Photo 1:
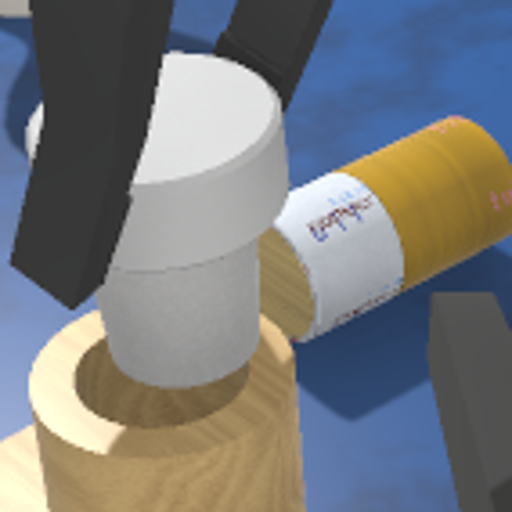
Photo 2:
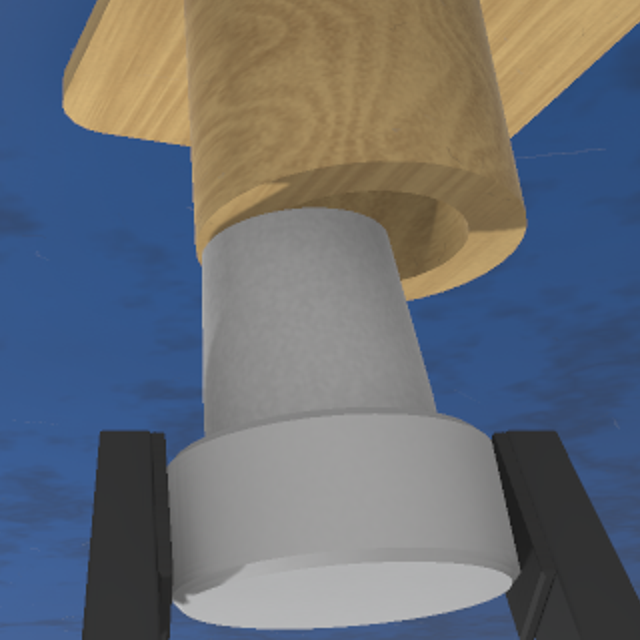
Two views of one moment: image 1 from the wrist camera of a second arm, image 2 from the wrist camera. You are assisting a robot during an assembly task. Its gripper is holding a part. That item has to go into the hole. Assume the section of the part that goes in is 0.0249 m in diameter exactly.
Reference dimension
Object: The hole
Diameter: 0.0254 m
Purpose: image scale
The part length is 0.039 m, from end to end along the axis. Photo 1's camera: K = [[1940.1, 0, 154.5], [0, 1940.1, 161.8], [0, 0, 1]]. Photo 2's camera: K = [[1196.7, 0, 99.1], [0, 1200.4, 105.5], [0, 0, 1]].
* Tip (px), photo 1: (184, 338)
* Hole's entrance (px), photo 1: (161, 371)
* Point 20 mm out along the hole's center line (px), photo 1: (147, 256)
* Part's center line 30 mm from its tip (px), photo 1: (160, 167)
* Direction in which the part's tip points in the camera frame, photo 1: [0.12, 0.83, 0.54]
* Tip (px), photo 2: (294, 251)
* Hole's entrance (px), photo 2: (358, 243)
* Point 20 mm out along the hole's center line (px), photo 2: (379, 409)
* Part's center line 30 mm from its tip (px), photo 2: (332, 512)
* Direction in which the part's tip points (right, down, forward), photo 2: [-0.04, -0.84, 0.54]
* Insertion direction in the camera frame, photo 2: [0.00, -0.84, 0.55]
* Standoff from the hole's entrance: 0.6 mm
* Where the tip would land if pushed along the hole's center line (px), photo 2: (294, 247)
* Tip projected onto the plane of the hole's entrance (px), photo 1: (185, 342)
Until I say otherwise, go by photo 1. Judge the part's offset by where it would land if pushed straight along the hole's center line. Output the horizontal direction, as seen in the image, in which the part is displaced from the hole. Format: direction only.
right
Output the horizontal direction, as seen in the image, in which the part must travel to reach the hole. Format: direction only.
left
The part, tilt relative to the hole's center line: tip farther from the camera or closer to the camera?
Farther
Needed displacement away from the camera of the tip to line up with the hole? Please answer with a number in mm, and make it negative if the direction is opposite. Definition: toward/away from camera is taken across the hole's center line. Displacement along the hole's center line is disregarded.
-6.4
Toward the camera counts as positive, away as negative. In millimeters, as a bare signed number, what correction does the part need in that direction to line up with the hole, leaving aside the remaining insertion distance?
6.4
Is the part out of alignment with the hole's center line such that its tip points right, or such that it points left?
Right
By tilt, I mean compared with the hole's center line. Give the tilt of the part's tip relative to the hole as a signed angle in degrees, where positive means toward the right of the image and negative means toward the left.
+2°
